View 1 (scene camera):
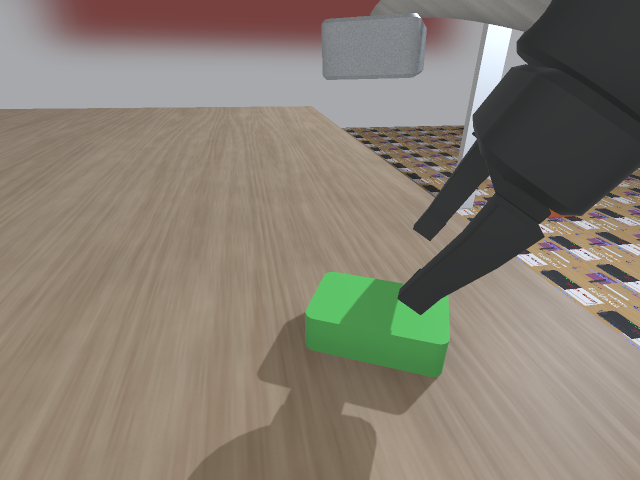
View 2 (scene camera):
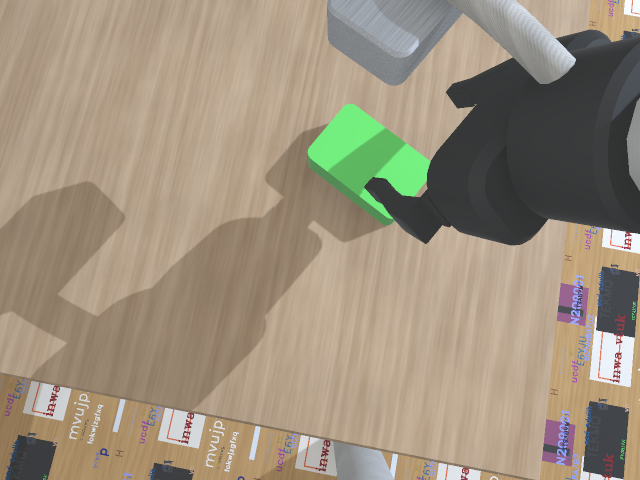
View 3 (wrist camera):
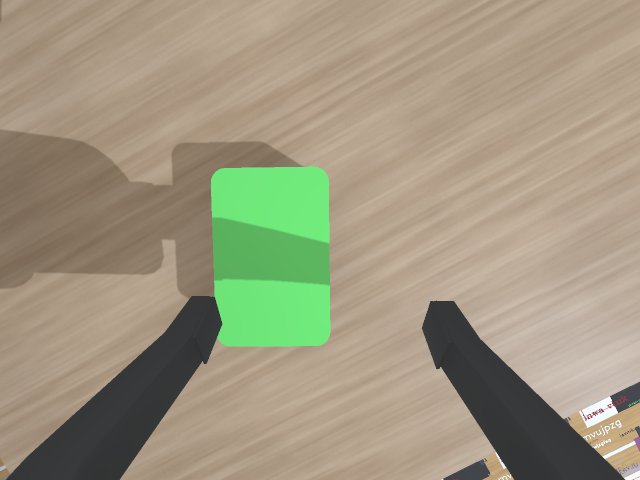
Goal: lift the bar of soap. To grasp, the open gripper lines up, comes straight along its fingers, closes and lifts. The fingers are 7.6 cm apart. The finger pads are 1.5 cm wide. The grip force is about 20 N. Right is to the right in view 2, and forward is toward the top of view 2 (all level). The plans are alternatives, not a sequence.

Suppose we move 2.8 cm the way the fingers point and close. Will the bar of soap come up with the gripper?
No.

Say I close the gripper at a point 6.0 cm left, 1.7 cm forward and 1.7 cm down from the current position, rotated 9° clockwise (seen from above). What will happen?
It slips out as the fingers close.

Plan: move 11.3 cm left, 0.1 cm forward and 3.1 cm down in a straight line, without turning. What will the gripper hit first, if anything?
The bar of soap

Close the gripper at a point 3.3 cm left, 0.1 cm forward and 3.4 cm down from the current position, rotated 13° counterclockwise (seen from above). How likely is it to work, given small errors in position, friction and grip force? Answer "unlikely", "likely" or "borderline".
likely

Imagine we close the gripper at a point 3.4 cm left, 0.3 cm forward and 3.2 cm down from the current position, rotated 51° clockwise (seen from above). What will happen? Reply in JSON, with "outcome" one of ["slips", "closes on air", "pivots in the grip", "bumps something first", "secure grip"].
{"outcome": "bumps something first"}

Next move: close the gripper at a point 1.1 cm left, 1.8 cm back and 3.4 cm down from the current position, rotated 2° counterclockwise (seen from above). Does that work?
Yes

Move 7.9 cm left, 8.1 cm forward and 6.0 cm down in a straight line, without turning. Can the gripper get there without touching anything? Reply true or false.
false

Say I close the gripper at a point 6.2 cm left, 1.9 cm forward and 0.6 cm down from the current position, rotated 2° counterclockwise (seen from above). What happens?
The fingers miss it, and close on air.

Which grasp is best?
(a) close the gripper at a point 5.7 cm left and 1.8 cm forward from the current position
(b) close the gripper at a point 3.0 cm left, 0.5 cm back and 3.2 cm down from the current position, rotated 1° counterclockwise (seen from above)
(b)

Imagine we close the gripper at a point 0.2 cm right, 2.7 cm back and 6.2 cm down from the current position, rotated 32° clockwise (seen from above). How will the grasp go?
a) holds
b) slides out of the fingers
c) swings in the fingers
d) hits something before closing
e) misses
d
